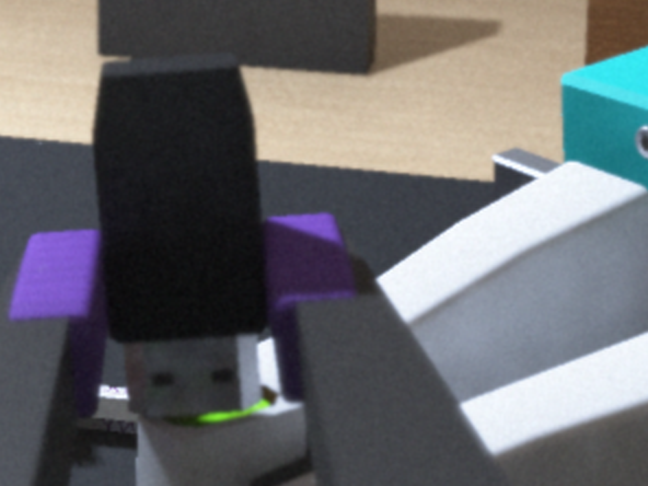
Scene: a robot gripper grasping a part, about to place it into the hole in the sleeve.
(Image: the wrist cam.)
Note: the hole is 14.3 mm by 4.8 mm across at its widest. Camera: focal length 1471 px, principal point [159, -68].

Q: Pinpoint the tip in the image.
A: [195, 406]

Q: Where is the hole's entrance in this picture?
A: [224, 407]

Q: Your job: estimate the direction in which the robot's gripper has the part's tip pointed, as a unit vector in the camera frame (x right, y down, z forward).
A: [0.08, 0.99, 0.14]

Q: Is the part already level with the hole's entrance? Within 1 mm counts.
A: yes

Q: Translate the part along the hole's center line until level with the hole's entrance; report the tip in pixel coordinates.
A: [195, 413]

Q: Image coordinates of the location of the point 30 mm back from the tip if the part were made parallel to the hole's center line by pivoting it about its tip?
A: [204, 129]

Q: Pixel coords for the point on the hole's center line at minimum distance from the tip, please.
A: [224, 400]

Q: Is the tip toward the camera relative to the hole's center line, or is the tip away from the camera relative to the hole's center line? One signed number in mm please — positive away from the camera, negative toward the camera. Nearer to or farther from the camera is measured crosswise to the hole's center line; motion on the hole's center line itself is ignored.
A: -2

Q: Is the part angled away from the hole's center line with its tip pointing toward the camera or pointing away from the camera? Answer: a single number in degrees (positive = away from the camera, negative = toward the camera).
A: 0

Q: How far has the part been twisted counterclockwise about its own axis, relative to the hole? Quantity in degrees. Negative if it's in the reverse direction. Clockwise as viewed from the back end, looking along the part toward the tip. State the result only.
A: -34

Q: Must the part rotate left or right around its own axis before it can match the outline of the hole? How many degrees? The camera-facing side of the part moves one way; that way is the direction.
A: right, 34°

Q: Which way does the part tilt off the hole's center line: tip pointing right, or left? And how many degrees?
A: right, 6°

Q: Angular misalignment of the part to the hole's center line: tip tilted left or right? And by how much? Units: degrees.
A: right, 6°
